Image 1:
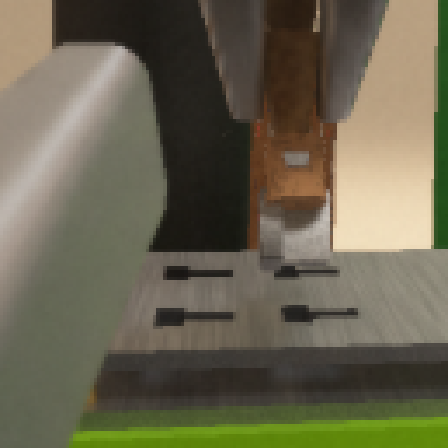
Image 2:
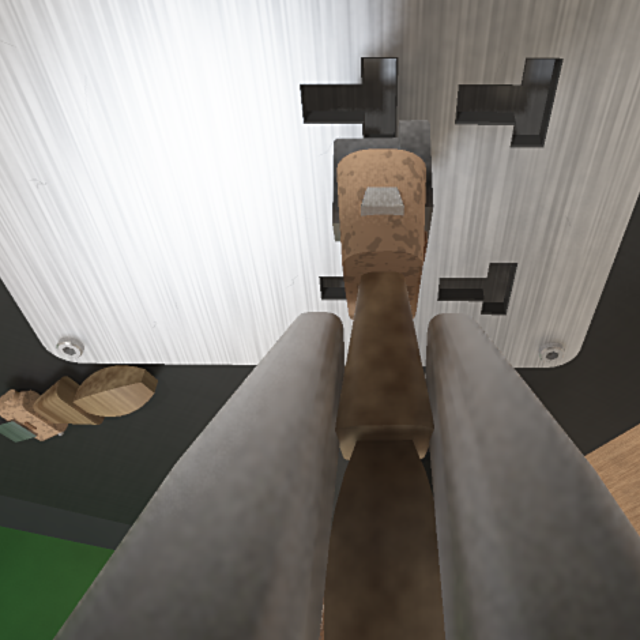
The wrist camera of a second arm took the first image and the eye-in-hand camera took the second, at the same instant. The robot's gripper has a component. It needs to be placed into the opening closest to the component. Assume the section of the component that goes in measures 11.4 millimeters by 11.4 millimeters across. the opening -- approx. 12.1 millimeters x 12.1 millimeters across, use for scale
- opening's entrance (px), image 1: (320, 313)
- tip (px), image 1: (295, 264)
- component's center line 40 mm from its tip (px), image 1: (289, 35)
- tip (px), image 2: (380, 148)
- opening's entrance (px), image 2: (349, 104)
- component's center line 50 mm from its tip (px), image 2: (386, 576)
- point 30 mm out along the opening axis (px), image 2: (336, 260)
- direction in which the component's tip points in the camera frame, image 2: [-0.01, -0.95, 0.32]
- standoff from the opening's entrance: 0.8 cm
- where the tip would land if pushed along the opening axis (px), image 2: (381, 114)
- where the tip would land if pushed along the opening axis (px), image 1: (294, 312)

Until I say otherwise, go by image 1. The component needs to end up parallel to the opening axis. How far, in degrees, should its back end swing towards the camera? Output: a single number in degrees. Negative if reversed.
21

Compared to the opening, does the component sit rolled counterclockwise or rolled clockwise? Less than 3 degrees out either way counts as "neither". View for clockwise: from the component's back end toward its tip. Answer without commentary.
neither

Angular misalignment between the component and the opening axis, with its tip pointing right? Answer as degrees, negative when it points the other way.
3

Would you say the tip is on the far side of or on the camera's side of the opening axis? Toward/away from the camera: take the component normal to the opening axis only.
far side

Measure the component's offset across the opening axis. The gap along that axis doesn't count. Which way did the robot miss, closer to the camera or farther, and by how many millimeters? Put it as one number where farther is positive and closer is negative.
+1 mm

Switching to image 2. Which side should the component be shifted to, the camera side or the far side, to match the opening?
The camera side, 1 mm.

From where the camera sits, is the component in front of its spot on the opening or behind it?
behind

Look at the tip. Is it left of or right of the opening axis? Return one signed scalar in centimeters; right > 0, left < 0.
0.4

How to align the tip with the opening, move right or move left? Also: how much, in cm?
left, 0.4 cm
